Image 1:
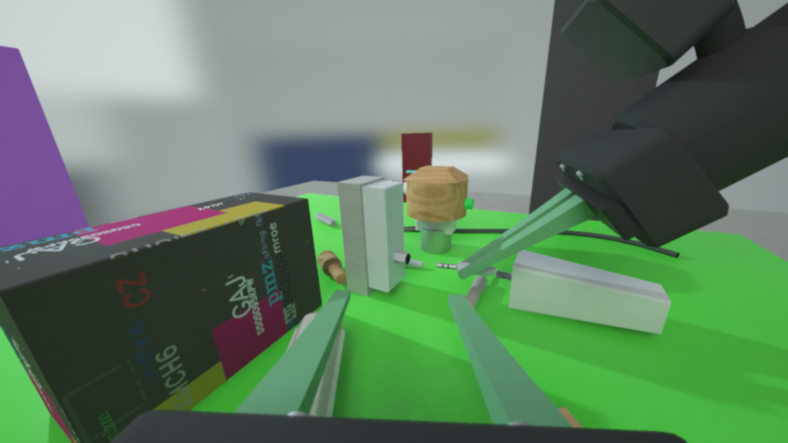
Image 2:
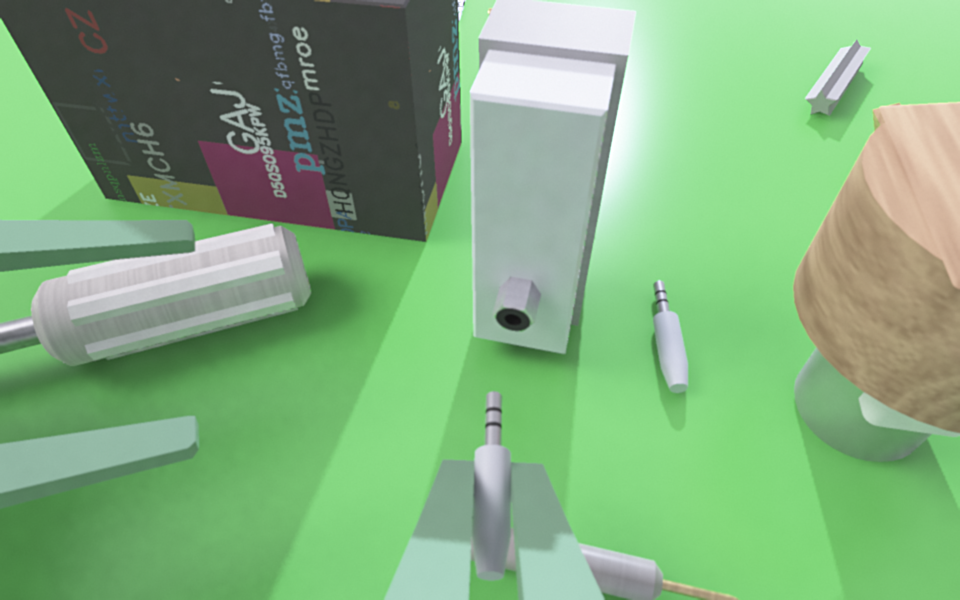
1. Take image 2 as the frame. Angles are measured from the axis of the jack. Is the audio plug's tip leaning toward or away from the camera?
It's leaning away from the camera.

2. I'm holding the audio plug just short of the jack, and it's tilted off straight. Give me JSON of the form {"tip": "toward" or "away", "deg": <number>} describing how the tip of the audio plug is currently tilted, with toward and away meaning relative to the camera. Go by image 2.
{"tip": "away", "deg": 3}

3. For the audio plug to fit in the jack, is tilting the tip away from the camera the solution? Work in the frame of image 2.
No

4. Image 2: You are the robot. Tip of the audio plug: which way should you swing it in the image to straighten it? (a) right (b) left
a

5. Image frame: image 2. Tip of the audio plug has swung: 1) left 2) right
1

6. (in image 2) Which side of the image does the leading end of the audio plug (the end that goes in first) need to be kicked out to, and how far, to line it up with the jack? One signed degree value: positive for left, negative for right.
-11°
